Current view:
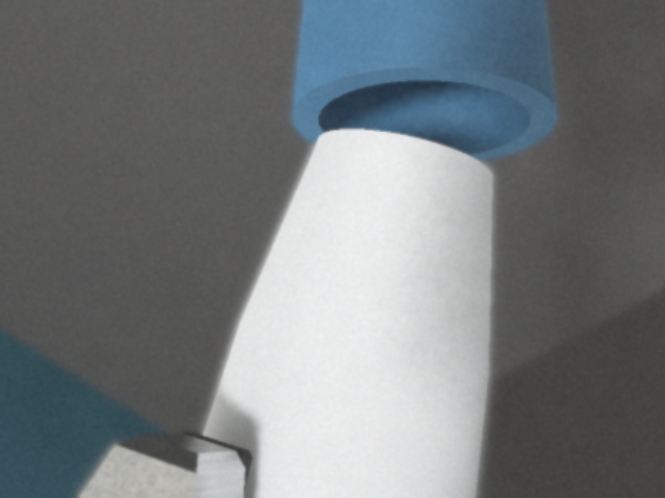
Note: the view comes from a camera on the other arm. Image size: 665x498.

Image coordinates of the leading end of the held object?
(405, 160)
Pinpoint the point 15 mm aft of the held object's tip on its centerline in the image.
(367, 333)
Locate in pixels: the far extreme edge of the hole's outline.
(423, 158)
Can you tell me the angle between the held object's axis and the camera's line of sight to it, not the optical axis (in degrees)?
76
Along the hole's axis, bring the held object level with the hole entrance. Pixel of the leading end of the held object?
(405, 108)
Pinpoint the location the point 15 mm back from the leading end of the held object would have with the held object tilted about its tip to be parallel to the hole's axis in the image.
(402, 336)
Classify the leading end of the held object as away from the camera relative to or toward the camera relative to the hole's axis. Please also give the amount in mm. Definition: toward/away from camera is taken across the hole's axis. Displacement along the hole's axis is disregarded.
4.3 mm toward
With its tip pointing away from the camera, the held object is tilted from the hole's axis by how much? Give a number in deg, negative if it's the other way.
-4
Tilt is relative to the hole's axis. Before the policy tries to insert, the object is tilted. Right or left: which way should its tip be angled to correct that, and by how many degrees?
Left, 11 degrees
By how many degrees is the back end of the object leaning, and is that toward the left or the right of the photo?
11°, toward the left.
